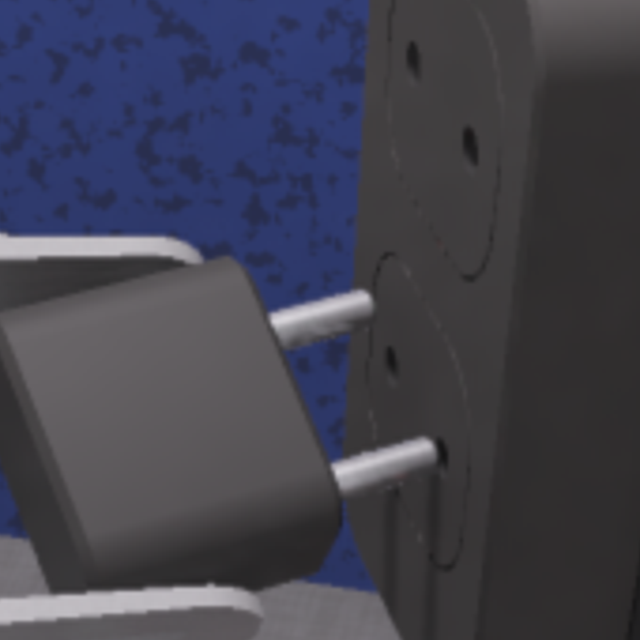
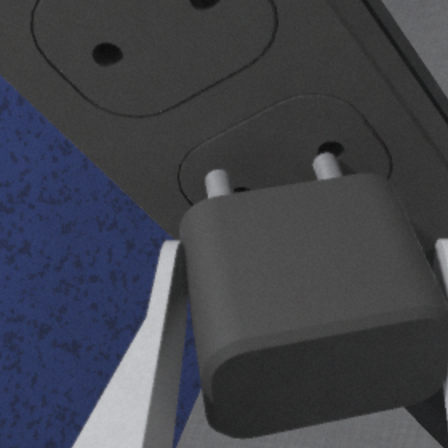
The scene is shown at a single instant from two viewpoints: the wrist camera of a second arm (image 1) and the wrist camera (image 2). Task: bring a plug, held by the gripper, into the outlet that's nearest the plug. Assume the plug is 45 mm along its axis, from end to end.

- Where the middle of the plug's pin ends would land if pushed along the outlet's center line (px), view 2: [271, 161]
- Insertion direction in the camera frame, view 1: [0.95, -0.16, 0.27]
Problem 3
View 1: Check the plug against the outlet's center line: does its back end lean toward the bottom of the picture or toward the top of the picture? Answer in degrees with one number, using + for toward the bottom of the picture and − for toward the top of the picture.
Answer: +8
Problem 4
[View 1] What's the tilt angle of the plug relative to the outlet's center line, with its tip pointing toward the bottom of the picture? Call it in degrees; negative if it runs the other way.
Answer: -8
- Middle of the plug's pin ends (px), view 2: [271, 169]
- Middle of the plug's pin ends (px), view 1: [400, 381]
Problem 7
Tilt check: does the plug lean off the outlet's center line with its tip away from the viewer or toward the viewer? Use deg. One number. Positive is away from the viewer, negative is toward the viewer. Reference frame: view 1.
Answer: +5
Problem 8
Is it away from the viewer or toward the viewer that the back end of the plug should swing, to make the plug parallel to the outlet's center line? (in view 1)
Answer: Away
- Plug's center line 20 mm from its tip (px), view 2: [295, 250]
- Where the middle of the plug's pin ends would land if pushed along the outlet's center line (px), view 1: [417, 379]
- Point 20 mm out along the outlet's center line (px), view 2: [290, 258]
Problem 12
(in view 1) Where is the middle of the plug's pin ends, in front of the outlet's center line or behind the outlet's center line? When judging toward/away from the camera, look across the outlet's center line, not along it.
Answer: In front
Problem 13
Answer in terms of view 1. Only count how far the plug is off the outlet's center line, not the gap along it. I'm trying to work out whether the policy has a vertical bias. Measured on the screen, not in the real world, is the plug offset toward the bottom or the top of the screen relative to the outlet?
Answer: Top
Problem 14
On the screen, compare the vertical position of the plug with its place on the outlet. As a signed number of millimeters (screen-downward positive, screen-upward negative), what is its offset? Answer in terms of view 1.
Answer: -4 mm
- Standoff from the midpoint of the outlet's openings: 2 mm
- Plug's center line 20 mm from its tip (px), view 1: [238, 426]
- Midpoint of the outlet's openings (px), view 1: [416, 411]
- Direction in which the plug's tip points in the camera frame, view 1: [0.89, -0.31, 0.33]
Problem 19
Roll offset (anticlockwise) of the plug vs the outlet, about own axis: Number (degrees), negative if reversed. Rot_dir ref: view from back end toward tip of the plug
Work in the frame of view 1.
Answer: -31
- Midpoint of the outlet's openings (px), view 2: [285, 174]
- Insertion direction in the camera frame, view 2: [-0.05, -0.59, 0.81]
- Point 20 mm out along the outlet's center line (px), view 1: [246, 431]
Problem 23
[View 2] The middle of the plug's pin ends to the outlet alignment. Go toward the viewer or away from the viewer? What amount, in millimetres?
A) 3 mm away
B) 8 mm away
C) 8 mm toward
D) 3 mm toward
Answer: A
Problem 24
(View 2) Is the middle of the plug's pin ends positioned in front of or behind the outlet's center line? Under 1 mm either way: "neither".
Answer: In front
